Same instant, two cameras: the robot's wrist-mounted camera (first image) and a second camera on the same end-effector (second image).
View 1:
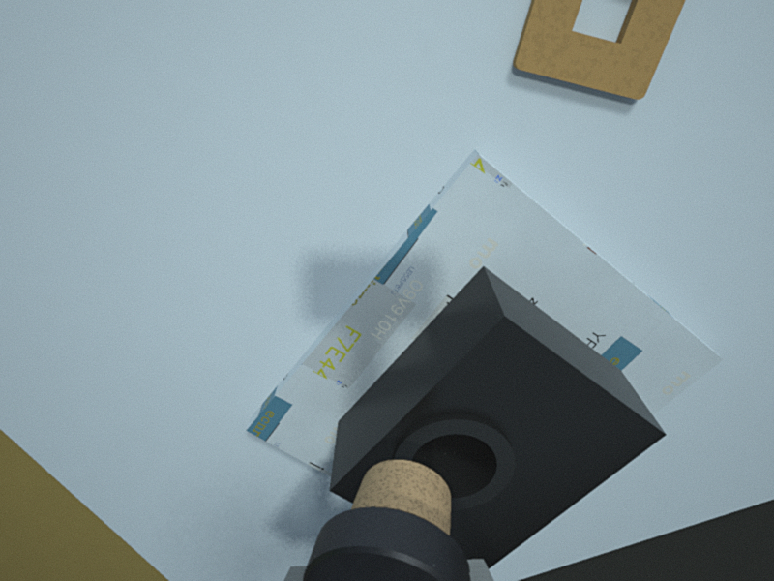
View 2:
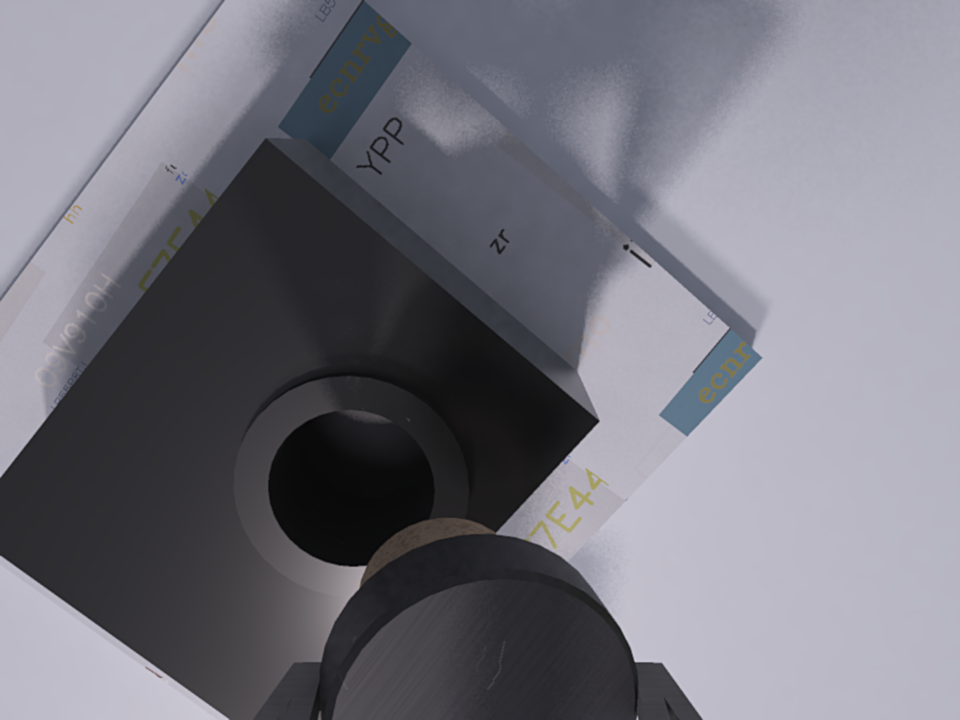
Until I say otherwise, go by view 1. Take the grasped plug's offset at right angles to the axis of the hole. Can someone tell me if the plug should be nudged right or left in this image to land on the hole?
It should be nudged right.
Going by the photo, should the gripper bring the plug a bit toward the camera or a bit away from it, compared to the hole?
A bit away from the camera, 12 mm.
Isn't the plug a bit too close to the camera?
Yes
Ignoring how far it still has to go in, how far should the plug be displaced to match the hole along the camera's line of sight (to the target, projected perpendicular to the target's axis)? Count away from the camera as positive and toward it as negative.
+12 mm
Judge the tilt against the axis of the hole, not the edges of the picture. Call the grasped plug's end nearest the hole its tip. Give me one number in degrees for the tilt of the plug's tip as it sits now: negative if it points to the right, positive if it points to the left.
-12°
